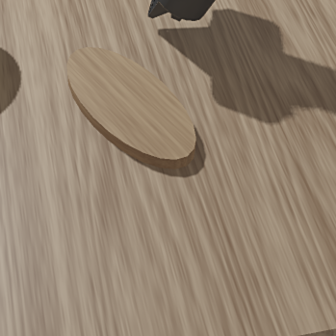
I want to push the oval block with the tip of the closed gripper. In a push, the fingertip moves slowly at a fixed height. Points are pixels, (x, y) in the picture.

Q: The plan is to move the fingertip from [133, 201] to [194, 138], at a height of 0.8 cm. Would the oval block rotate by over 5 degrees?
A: Yes
